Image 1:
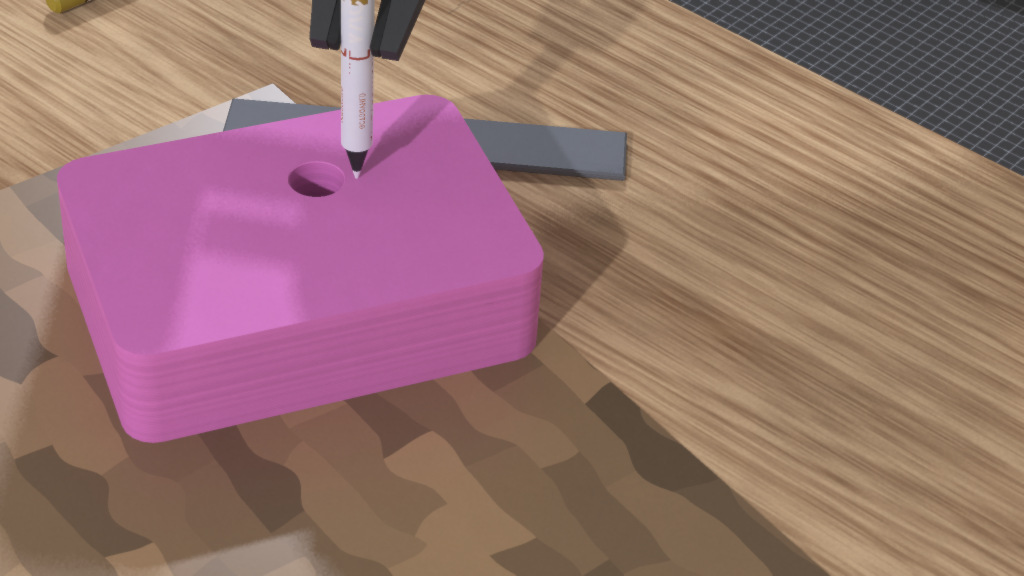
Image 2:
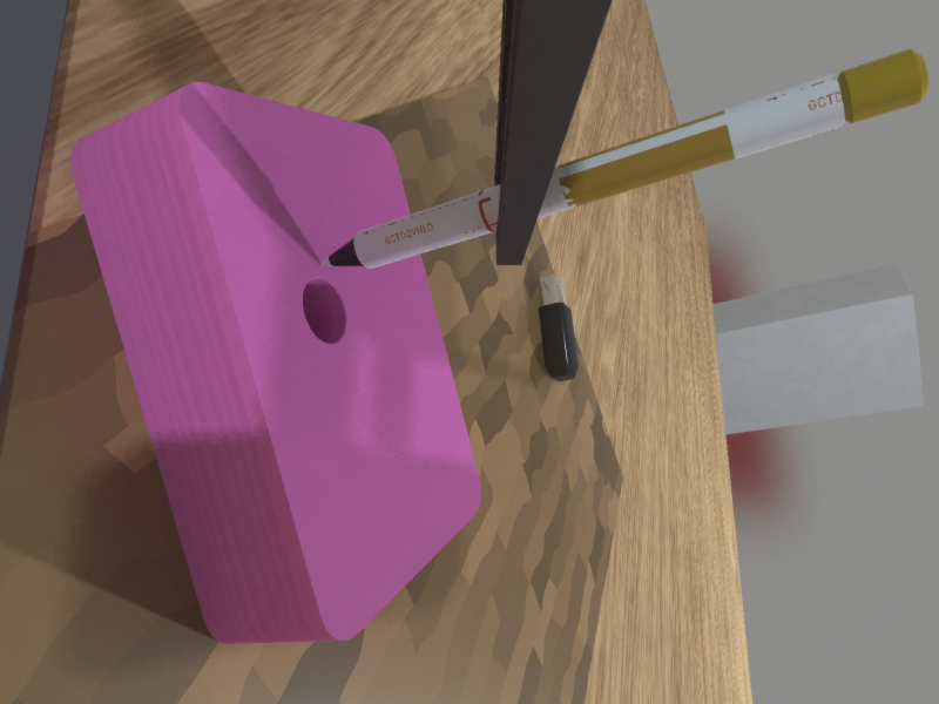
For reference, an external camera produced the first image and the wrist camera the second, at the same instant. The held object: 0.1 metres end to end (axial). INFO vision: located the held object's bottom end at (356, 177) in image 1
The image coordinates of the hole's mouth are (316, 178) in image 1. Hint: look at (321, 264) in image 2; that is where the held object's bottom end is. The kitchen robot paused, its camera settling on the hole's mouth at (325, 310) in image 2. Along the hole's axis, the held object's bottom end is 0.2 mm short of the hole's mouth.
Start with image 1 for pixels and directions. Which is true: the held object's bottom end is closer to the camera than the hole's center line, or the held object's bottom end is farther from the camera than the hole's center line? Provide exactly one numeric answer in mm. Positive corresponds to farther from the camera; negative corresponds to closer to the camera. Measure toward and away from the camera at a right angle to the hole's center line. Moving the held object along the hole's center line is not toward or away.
0

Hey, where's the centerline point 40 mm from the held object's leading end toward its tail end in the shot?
(357, 34)

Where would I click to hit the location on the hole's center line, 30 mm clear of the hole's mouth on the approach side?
(315, 73)

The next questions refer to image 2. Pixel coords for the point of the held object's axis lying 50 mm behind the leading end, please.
(566, 186)

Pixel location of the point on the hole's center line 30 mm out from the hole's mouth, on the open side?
(464, 271)

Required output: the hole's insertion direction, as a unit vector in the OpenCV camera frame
[-0.89, 0.20, 0.41]

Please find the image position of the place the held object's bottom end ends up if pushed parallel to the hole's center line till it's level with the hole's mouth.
(320, 264)

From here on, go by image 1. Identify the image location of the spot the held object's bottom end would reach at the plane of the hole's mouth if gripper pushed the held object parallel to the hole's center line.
(356, 178)

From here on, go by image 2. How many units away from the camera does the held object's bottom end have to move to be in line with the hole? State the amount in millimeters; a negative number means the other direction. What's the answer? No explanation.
-3

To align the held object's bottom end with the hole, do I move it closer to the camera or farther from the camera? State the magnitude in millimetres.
Closer, 3 mm

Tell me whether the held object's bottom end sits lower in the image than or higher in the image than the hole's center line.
Higher

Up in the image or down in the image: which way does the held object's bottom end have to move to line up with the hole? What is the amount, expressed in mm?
Down, 9 mm
